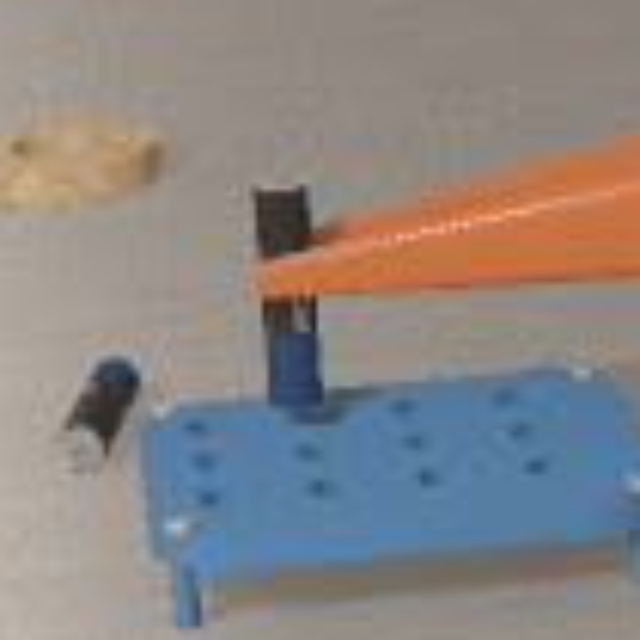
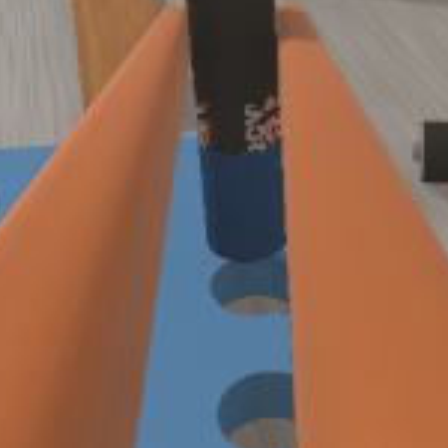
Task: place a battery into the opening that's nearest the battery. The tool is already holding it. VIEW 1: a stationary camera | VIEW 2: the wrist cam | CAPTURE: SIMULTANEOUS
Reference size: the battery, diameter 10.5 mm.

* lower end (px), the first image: (296, 401)
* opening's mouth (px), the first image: (319, 416)
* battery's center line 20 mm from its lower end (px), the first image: (289, 303)
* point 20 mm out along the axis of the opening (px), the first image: (311, 317)
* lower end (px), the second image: (247, 237)
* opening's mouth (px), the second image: (256, 283)
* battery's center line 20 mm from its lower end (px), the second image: (237, 98)
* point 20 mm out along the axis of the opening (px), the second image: (251, 143)
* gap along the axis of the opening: 4 mm
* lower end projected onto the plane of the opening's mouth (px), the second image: (248, 262)
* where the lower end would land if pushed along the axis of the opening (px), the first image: (297, 419)

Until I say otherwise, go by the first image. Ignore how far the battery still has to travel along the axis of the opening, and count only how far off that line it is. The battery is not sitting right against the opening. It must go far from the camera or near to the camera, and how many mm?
Far from the camera, by 1 mm.

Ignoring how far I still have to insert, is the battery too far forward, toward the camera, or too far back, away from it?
It's too far forward.

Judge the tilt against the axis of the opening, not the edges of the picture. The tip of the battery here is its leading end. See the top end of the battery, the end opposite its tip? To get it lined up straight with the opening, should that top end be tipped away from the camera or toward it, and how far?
Away from the camera, 2 degrees.

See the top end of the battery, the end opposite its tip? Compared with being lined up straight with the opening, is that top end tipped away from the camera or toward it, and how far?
Toward the camera, 2 degrees.

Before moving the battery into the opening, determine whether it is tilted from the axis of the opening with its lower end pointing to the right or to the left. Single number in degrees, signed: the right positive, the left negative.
0
